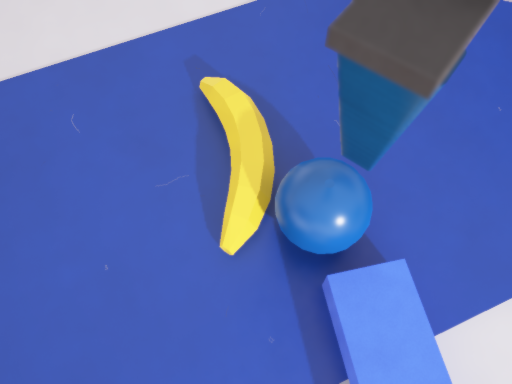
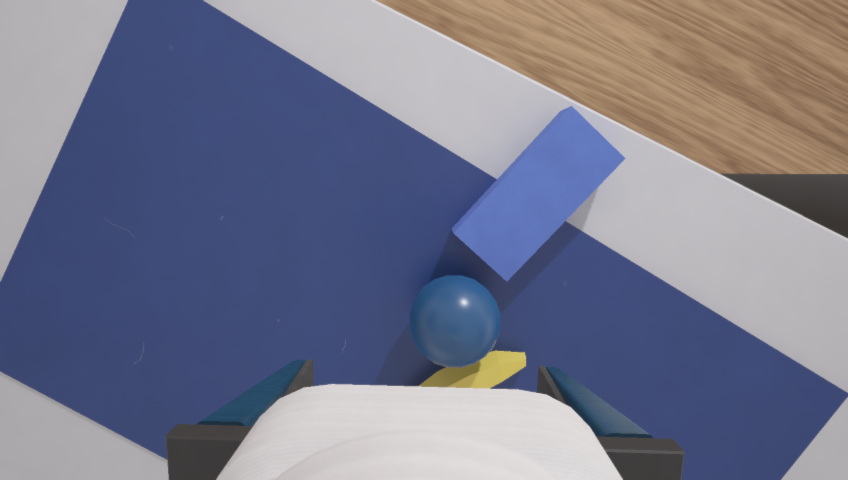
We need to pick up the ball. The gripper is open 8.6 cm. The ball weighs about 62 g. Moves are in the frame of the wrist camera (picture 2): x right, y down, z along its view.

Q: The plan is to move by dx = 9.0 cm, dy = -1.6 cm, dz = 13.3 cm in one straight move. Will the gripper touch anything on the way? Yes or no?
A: Yes

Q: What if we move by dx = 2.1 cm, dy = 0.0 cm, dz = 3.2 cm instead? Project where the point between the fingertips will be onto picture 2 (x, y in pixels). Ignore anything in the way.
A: (471, 354)

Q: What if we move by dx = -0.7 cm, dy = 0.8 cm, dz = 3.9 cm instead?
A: (410, 366)
